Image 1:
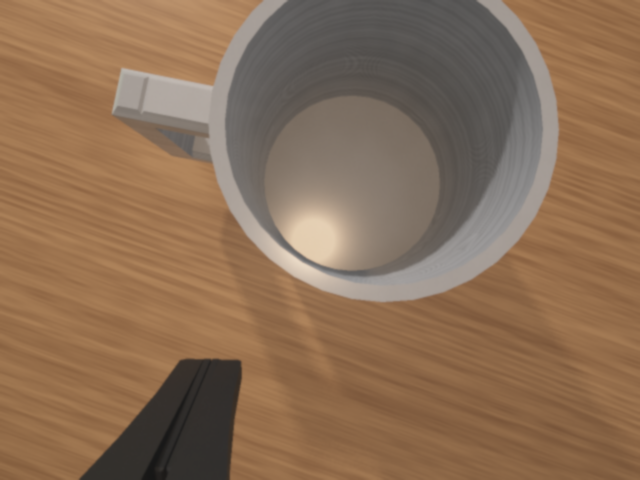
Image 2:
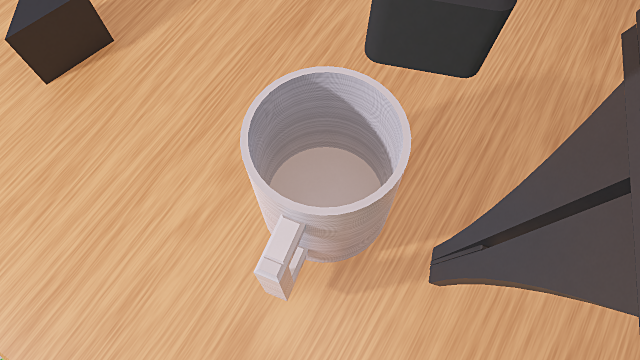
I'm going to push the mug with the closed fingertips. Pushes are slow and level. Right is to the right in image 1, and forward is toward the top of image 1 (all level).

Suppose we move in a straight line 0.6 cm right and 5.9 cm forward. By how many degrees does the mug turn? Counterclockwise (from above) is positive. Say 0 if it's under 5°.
-21
